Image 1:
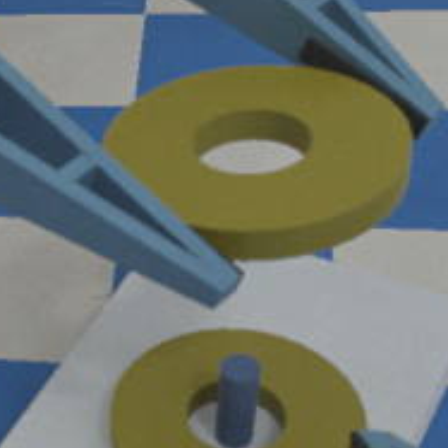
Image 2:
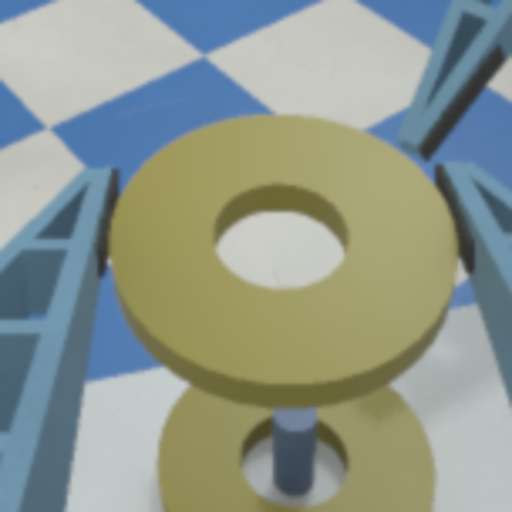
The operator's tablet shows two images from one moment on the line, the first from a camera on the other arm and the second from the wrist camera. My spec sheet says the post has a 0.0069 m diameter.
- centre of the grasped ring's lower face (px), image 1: (250, 171)
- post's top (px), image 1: (240, 367)
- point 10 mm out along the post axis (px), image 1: (245, 326)
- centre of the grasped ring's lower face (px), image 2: (279, 261)
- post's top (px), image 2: (295, 413)
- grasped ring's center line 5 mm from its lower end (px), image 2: (280, 237)
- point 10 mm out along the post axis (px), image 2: (296, 373)
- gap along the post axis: 38.7 mm
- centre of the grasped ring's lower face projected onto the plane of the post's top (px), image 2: (277, 433)
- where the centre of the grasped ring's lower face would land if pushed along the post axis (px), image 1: (233, 349)

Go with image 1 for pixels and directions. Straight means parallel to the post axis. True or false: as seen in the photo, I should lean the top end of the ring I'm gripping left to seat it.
False

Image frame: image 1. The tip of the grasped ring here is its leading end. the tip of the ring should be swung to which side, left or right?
left

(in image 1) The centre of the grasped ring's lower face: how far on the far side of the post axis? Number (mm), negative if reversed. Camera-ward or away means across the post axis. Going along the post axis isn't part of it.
+4.4

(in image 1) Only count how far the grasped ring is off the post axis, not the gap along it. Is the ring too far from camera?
Yes
